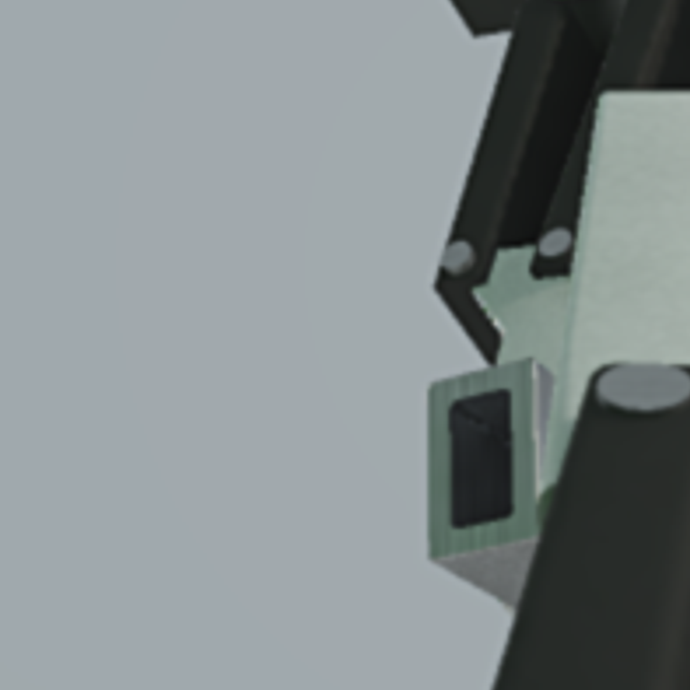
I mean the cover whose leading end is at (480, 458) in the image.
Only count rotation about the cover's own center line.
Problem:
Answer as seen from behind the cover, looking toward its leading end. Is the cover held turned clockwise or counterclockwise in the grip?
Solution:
Clockwise
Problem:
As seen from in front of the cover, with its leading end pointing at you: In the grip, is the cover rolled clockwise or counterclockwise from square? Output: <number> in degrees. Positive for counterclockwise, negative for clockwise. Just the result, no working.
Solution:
+8
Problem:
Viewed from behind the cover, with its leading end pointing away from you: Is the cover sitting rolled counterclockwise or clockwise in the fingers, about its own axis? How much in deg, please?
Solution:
8° clockwise
